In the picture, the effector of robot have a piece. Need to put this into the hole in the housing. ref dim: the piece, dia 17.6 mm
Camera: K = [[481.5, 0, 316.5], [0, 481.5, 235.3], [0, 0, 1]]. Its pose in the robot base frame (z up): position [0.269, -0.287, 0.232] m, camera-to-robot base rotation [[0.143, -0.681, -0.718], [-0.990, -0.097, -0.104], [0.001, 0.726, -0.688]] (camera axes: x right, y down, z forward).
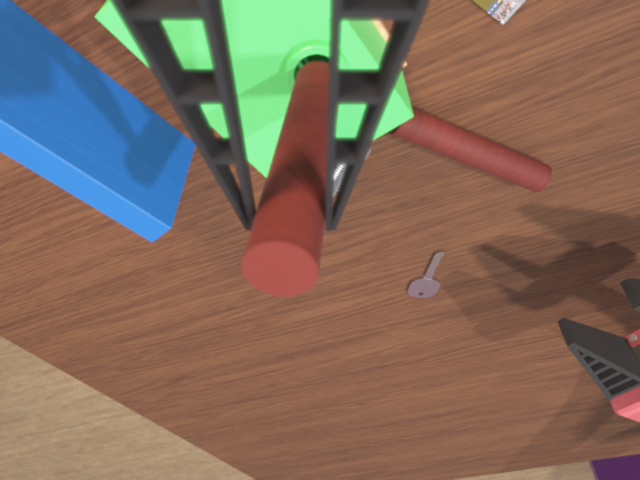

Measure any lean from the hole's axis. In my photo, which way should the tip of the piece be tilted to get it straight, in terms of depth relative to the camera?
Toward the camera

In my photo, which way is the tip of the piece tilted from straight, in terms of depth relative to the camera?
Away from the camera

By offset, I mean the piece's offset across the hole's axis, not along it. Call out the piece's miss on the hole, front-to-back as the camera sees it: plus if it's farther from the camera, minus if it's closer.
+0.6 mm

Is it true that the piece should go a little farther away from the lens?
No

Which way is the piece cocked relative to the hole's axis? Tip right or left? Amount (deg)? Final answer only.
Right, 5°

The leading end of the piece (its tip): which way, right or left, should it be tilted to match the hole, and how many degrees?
Left, 5°

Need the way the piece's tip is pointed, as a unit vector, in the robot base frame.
[-0.08, -0.10, -0.99]

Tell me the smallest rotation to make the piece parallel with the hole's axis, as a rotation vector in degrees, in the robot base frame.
[6, -4, 0]
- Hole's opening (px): (316,76)
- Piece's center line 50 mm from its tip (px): (303,153)
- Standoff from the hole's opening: 4.9 mm
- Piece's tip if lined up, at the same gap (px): (316,82)
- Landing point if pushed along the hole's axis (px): (318,77)
